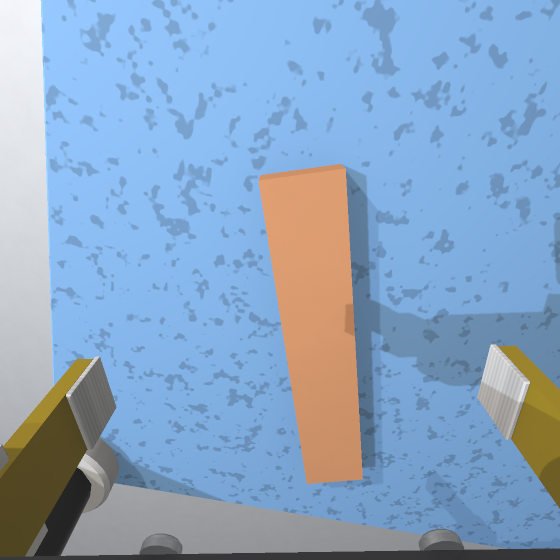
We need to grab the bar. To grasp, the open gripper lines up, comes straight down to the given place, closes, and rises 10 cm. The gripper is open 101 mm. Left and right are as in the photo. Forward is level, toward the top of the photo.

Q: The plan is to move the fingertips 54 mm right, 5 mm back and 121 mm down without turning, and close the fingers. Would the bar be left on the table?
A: Yes

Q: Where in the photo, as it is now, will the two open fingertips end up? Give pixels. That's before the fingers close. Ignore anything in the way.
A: (293, 247) and (467, 240)
